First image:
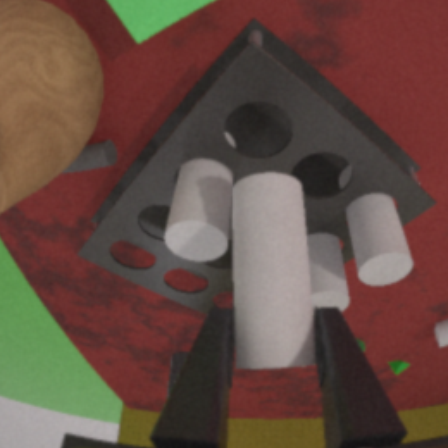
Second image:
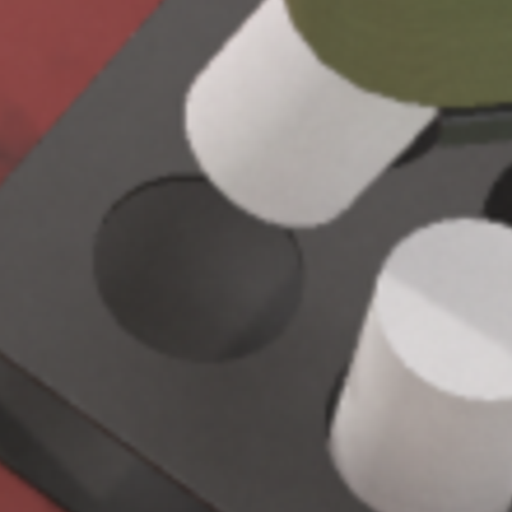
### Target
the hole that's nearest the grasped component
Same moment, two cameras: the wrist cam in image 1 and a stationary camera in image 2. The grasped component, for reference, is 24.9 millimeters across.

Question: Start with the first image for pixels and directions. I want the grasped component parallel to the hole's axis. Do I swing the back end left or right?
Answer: left

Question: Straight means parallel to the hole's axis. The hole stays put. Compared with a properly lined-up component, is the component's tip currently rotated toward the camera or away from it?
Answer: The tip is rotated 20.4° toward the camera.

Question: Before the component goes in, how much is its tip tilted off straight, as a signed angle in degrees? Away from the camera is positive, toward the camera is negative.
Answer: -20.4°

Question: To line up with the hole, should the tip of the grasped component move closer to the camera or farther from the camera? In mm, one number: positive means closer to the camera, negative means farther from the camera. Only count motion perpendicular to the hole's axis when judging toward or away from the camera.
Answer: 6.3

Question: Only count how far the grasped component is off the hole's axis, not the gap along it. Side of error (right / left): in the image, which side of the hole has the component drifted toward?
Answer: Right

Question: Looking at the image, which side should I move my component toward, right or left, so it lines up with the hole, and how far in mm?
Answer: Left, 3.2 mm

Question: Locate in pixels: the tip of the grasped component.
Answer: (267, 187)

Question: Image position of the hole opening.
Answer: (258, 131)

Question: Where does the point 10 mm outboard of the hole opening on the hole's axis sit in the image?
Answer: (258, 146)

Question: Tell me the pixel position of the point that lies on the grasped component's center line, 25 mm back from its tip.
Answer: (270, 254)

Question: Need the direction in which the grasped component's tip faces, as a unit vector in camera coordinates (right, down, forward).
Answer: [-0.04, -0.88, 0.47]

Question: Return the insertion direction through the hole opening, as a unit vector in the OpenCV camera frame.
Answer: [0.00, -0.66, 0.75]

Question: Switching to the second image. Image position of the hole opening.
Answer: (198, 266)

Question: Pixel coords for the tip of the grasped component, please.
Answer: (269, 145)

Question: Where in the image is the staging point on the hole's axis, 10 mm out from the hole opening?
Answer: (207, 231)

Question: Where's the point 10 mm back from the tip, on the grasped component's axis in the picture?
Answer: (305, 105)

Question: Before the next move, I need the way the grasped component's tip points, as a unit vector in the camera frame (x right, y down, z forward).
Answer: [-0.35, 0.60, 0.72]

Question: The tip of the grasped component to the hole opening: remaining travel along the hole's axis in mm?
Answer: 26.9 mm

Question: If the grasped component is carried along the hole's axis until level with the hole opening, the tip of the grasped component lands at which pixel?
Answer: (243, 244)

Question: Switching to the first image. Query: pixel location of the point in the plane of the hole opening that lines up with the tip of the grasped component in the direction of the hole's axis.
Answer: (266, 144)

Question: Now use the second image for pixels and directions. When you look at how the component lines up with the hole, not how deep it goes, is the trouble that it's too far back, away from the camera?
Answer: Yes
